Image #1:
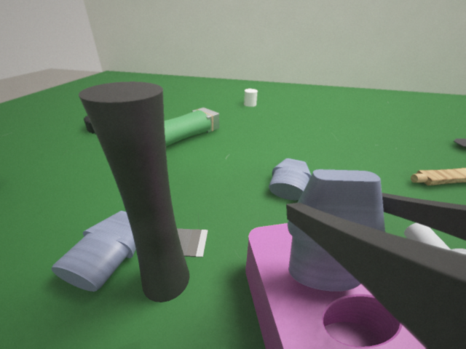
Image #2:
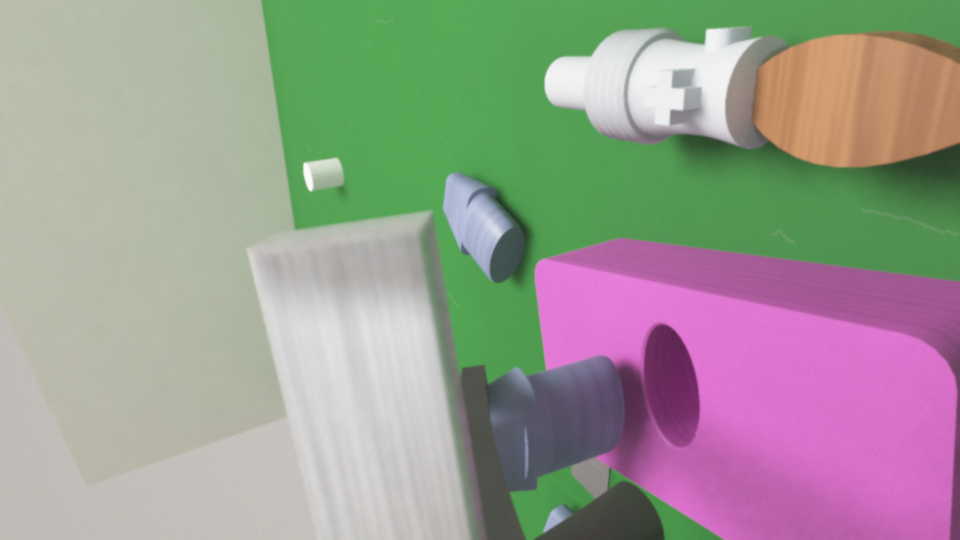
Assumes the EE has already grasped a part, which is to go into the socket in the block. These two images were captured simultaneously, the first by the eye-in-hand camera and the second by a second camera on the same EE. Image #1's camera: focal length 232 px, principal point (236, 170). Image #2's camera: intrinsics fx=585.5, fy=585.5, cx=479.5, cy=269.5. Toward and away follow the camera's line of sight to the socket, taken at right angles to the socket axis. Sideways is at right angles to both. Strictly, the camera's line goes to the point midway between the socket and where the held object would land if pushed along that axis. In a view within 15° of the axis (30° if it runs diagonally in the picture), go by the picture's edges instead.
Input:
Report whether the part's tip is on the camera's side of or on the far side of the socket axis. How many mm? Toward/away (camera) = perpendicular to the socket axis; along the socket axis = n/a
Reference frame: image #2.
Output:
Far side, 17.5 mm
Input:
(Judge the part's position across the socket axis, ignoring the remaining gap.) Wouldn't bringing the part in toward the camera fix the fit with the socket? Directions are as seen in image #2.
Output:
Yes
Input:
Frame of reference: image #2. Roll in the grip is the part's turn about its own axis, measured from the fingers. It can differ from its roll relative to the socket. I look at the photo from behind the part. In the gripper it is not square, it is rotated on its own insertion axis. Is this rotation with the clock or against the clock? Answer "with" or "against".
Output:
with
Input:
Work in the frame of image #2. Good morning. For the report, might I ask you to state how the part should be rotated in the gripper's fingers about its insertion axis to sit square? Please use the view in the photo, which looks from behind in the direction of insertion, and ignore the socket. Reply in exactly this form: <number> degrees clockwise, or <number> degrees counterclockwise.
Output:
17 degrees counterclockwise
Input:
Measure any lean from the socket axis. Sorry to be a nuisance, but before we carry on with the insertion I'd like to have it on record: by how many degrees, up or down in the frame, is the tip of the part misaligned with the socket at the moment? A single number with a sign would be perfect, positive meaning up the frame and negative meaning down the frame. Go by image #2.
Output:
-5°
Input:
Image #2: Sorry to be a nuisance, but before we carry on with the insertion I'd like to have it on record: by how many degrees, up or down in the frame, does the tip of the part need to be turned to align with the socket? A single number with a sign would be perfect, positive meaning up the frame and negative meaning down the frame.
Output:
+5°
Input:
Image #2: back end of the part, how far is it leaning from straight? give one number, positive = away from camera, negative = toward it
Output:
+8°
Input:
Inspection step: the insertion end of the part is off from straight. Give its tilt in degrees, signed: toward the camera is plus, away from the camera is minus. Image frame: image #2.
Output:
8°
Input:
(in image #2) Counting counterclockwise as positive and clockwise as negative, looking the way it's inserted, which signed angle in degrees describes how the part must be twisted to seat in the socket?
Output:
17°
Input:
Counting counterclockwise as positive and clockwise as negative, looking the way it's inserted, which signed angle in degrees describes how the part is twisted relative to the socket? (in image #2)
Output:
-17°
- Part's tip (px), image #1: (325, 274)
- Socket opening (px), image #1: (362, 318)
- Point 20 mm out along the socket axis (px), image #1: (382, 289)
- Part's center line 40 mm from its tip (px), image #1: (342, 188)
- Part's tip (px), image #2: (606, 403)
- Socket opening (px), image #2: (668, 387)
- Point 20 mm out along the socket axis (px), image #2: (601, 418)
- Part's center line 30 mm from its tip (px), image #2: (497, 439)
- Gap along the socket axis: 5.5 mm
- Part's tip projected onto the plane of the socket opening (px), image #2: (623, 396)
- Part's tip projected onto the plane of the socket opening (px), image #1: (321, 282)
